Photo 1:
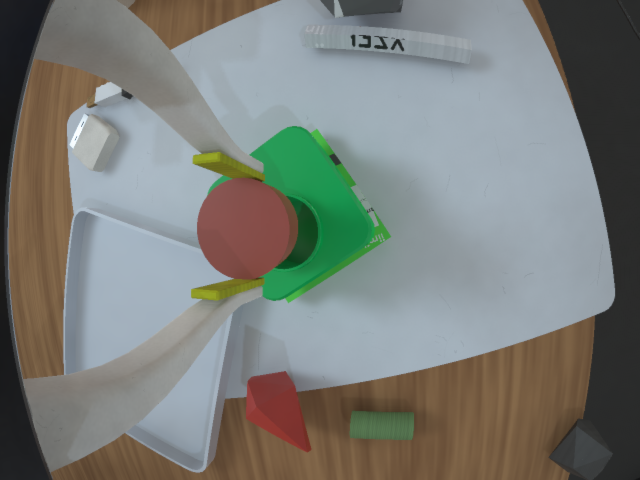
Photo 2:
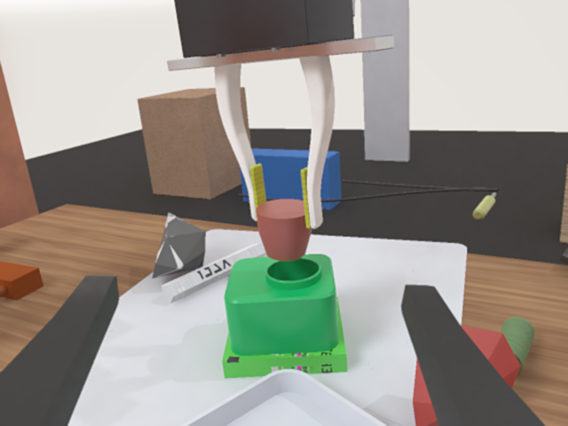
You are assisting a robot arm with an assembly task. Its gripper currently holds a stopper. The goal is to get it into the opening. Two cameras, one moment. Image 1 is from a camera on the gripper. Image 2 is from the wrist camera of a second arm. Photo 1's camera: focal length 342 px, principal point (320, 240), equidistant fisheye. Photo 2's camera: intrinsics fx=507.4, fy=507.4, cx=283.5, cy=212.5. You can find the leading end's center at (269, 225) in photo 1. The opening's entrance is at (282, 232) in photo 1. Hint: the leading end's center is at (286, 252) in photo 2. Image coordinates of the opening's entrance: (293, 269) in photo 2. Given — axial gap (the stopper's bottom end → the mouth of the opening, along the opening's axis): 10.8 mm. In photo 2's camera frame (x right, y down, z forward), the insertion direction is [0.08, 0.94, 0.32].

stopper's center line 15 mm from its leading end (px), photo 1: (254, 227)
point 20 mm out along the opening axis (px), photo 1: (265, 233)
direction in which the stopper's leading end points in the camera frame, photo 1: [0.20, -0.08, 0.98]
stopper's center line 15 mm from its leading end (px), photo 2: (285, 228)
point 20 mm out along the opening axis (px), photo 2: (290, 237)
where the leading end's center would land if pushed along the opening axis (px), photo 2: (287, 269)
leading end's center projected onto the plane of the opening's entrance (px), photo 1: (278, 225)
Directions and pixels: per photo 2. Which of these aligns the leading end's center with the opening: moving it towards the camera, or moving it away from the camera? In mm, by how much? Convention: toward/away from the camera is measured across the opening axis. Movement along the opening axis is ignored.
0.4 mm towards
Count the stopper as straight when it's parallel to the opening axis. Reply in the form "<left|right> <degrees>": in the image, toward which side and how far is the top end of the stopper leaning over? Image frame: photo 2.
right 3
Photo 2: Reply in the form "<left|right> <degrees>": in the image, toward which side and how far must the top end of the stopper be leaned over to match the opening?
left 3
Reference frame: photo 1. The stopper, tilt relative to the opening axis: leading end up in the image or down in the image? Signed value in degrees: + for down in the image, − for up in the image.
-3
